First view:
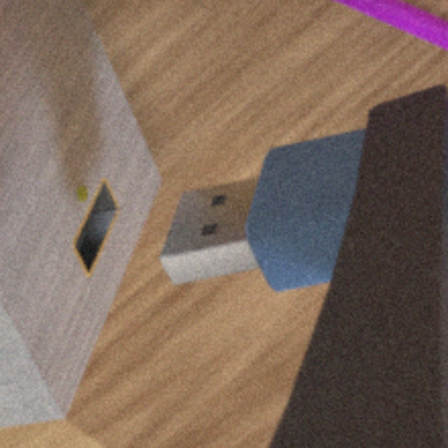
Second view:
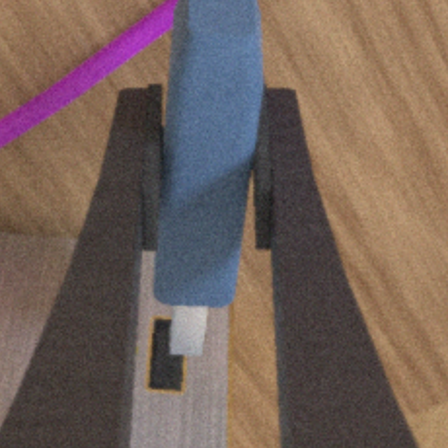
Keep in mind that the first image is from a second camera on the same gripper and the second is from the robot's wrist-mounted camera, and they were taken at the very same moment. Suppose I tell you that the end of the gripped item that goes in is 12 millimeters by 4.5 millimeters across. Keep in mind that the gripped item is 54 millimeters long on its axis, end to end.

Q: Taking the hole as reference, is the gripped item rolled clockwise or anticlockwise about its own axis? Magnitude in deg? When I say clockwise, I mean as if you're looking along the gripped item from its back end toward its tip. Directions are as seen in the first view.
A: 1 deg anticlockwise
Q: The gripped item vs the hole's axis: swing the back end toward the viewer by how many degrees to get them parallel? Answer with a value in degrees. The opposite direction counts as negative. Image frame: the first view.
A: -1
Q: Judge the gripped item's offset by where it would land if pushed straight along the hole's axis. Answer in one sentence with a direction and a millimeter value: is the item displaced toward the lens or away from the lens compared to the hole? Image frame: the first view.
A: It is displaced 0.9 mm toward the lens.
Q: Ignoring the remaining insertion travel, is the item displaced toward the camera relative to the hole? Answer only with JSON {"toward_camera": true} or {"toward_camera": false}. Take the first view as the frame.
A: {"toward_camera": true}
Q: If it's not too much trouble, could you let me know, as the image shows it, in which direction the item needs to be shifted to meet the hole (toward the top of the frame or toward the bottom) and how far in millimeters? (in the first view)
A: Toward the top of the frame, 2.9 mm
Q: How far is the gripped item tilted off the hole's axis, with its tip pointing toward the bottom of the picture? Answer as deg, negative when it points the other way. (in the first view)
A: 2
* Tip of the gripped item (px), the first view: (177, 237)
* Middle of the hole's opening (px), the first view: (96, 226)
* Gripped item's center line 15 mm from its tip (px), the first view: (294, 214)
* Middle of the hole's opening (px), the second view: (167, 353)
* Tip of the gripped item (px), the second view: (187, 320)
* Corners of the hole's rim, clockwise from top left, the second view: (153, 318), (185, 320), (182, 391), (148, 388)
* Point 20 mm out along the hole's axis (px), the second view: (183, 256)
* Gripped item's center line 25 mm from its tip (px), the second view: (202, 186)
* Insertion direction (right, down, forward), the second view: [-0.15, 0.82, 0.55]
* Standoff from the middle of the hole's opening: 10.5 mm
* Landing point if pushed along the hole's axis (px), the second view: (178, 369)
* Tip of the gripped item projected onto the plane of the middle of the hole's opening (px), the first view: (95, 250)
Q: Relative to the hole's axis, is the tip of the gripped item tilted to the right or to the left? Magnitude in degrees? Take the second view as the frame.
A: 3 deg right
